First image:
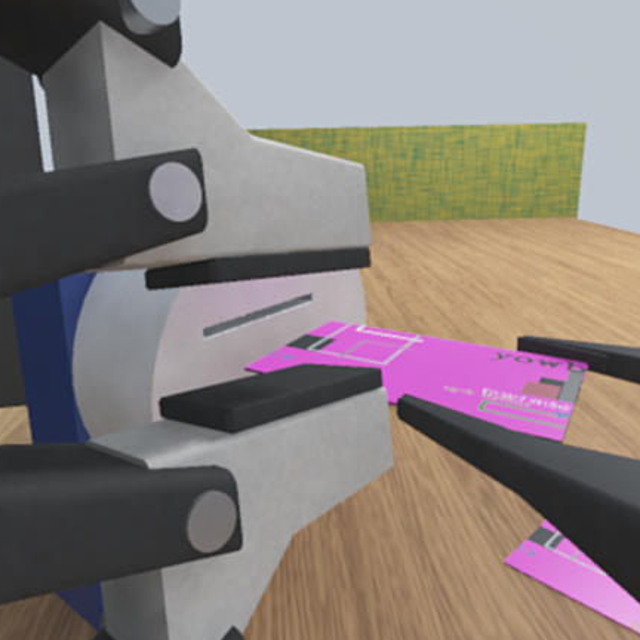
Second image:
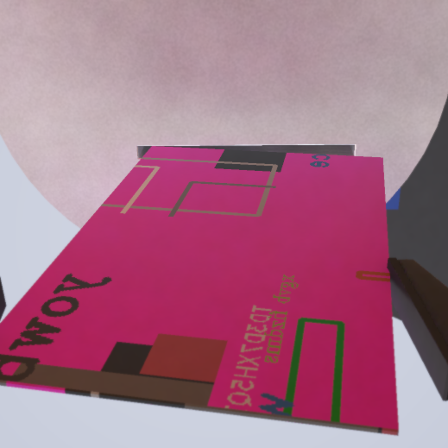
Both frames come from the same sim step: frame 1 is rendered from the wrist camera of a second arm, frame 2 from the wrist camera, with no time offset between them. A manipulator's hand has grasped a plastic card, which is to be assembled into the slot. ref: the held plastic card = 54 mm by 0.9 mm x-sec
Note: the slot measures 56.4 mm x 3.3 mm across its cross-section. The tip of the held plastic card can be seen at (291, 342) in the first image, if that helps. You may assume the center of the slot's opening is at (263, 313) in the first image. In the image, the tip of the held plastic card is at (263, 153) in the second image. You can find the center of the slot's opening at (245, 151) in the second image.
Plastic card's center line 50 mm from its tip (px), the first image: (439, 371)
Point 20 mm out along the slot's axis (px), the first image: (308, 323)
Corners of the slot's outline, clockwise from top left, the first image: (203, 329), (312, 292), (312, 301), (204, 338)
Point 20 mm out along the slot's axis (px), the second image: (243, 182)
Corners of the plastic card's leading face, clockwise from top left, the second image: (157, 145), (376, 156), (376, 160), (158, 149)
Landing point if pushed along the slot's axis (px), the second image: (263, 129)
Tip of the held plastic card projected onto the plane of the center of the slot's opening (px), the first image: (255, 333)

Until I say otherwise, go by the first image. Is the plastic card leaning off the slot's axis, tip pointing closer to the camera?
Yes

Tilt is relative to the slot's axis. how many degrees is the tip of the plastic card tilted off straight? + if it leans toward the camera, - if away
+7.7°

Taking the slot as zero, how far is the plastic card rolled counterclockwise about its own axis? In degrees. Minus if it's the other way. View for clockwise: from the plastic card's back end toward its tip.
-0.4

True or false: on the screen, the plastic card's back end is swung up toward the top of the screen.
True

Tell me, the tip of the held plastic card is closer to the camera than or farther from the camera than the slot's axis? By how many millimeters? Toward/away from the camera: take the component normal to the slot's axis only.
Closer, 2 mm

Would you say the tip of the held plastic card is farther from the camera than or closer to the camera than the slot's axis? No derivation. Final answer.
Closer

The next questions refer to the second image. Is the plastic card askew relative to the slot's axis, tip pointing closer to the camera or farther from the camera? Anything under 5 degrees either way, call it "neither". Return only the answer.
neither

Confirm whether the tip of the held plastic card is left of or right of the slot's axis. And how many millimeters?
Right, 5 mm

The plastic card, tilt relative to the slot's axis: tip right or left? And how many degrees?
Right, 8.1 degrees

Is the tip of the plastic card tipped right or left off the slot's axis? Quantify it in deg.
Right, 8.1 degrees
